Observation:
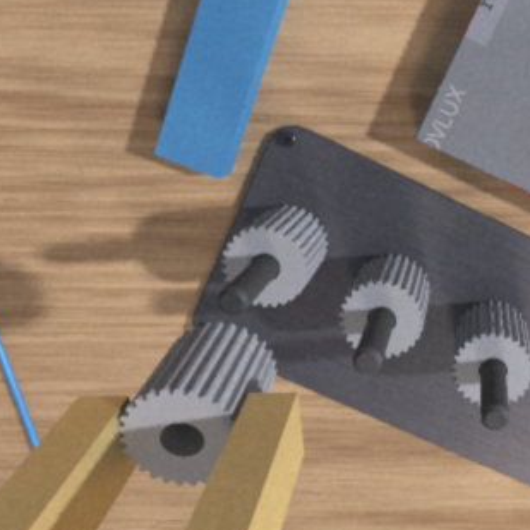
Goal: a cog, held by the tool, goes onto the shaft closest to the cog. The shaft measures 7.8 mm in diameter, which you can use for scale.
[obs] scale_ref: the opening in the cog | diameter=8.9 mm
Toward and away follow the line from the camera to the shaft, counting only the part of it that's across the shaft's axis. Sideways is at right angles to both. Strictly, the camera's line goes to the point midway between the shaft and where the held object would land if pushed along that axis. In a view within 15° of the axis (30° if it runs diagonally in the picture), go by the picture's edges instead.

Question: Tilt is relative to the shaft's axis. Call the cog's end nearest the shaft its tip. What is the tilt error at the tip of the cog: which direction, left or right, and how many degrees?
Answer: Left, 7°

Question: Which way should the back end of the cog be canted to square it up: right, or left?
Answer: It should be canted left.

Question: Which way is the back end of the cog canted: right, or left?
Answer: It's canted right.

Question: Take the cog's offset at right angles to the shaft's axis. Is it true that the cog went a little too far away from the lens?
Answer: Yes

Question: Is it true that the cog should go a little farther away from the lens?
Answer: No

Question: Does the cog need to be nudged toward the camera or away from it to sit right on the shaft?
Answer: Toward it

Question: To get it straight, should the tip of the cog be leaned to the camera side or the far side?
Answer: Lean it 4° to the far side.

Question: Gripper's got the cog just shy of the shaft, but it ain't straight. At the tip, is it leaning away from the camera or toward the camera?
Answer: Toward

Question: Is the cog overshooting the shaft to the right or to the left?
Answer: right

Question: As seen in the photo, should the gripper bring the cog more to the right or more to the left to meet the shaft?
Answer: It should bring it more to the left.

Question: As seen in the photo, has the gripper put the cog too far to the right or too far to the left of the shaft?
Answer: It has put it too far to the right.
